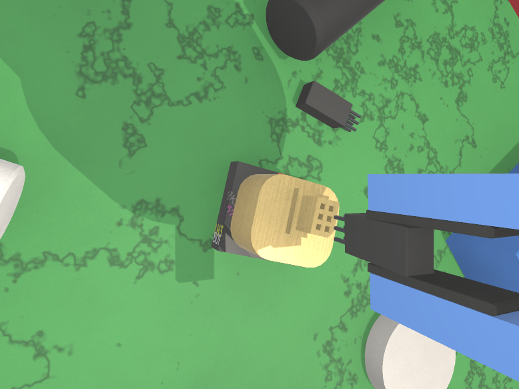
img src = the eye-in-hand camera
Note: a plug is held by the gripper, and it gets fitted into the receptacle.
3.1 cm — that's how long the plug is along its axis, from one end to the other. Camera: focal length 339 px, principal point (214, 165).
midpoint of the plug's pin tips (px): (340, 227)
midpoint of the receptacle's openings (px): (325, 217)
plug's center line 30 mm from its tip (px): (417, 250)
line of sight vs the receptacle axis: 38°
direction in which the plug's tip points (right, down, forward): [-0.25, 0.00, 0.97]
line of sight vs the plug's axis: 36°
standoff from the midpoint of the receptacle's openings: 5.6 mm
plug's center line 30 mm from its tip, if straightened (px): (425, 246)
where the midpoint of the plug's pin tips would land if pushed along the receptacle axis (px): (328, 225)
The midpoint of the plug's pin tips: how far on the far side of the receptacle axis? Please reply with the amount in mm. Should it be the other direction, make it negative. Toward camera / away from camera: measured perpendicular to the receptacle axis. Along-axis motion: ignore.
1.9
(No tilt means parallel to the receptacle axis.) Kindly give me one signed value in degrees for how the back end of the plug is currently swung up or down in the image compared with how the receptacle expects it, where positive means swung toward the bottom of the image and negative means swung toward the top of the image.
+2°
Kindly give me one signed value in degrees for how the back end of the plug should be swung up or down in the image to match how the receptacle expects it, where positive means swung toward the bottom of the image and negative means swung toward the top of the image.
-2°
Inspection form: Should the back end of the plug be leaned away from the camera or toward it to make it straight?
The back end should be leaned 4° away from the camera.
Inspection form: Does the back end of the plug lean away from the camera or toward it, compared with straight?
The back end leans 4° toward the camera.
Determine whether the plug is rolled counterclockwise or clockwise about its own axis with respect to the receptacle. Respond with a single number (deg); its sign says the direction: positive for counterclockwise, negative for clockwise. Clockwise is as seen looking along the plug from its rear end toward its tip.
15
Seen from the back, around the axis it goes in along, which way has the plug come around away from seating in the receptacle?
Counterclockwise
